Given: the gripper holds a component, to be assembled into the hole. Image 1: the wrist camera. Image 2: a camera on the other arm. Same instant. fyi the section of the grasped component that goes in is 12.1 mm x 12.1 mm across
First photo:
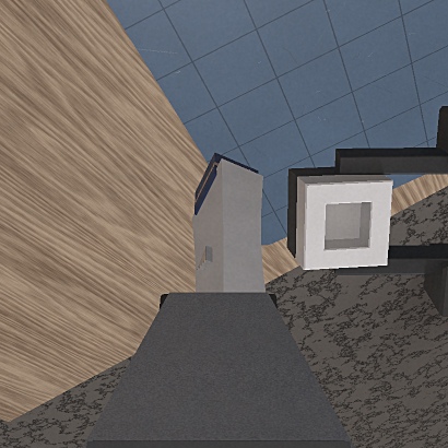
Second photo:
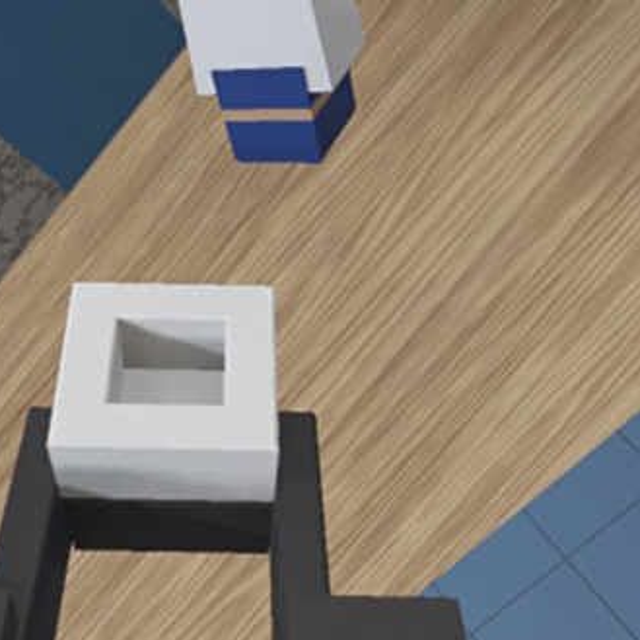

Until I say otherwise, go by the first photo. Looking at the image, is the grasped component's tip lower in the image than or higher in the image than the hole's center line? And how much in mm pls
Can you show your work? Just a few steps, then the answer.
Tip at (226, 180), hole at (347, 226)
Gap along the axis ≈ 4.6 mm
Pushed straight in, it lands at (224, 176)
Its miss has a component of 52.9 px up in the image
Scale that way ≈ 3.68 px/mm
Offset = 52.9 / 3.68 = 14.4 mm
Answer: 14.4 mm higher
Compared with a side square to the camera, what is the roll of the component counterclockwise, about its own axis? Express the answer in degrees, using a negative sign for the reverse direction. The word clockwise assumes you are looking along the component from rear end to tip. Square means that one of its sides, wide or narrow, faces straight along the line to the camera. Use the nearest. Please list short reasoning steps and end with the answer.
Across its tip, its midline runs from (205, 171) to (246, 188)
Square to the camera, that would run from (204, 180) to (248, 179)
So it's rolled about 26° clockwise
Answer: -26
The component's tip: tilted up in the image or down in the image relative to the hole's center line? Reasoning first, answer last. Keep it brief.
Tip at (226, 180)
30 mm back along its center line: (227, 242)
If it were straight, that would be at (244, 207)
The difference has a component of 36.2 px down in the image
At about 4.37 px/mm, that's 36.2 / 4.37 = 8.3 mm
Its rear end leans asin(8.3 / 30) = 16° that way, so its tip points up in the image
Answer: up
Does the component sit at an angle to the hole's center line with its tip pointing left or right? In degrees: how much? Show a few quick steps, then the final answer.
Tip at (226, 180)
30 mm back along its center line: (227, 242)
If it were straight, that would be at (244, 207)
The difference has a component of 16.0 px left
At about 4.43 px/mm, that's 16.0 / 4.43 = 3.6 mm
Its rear end leans asin(3.6 / 30) = 7° that way, so its tip points right
Answer: 7° right
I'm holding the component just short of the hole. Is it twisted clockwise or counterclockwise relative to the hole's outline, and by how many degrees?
Clockwise, 25 degrees.
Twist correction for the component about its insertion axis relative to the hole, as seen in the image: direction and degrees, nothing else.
counterclockwise 25°
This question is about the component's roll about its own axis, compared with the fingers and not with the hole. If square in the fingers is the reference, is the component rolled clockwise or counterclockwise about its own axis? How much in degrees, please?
25° clockwise
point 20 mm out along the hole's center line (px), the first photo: (370, 246)
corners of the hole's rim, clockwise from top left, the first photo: (326, 204), (371, 202), (368, 247), (324, 249)
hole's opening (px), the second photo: (168, 358)
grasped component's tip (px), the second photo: (296, 137)
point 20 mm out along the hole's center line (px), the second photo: (159, 216)
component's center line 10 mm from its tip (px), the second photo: (279, 62)
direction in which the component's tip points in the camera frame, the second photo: [0.26, 0.66, 0.71]
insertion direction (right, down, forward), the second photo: [-0.01, 0.58, 0.82]
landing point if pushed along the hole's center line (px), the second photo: (294, 167)
